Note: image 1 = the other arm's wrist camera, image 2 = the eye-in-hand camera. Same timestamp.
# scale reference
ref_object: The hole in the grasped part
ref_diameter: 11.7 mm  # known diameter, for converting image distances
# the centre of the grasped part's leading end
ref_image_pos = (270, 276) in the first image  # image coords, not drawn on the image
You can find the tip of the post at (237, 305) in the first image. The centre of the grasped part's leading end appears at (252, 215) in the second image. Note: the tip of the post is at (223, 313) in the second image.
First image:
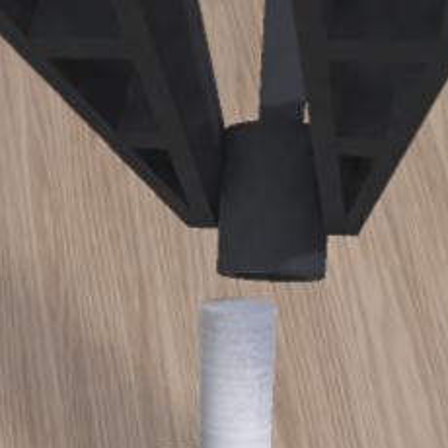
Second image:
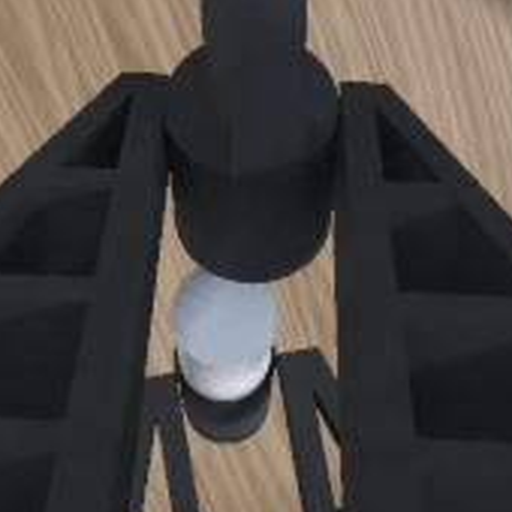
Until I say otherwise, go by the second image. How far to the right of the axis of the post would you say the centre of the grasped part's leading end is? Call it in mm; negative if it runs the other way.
+3.2
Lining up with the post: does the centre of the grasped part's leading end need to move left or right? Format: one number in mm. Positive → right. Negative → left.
-3.2
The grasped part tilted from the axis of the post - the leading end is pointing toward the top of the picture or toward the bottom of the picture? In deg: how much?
Down, 16°
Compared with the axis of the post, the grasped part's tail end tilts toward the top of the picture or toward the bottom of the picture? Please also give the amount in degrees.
Up, 16°
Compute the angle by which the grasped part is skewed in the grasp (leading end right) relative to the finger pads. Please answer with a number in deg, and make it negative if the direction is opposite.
+2
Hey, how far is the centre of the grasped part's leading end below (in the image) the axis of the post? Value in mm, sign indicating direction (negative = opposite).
-10.2
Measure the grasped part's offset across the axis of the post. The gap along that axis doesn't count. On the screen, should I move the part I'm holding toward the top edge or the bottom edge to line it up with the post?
bottom
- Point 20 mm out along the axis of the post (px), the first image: (241, 162)
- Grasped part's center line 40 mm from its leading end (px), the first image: (286, 6)
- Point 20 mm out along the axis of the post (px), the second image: (222, 275)
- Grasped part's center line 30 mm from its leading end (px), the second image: (249, 48)
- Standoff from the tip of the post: 2.5 mm
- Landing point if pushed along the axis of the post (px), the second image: (252, 220)
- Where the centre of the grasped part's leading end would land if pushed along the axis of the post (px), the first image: (269, 292)
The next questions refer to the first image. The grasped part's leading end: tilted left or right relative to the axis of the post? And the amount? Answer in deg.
Left, 1°
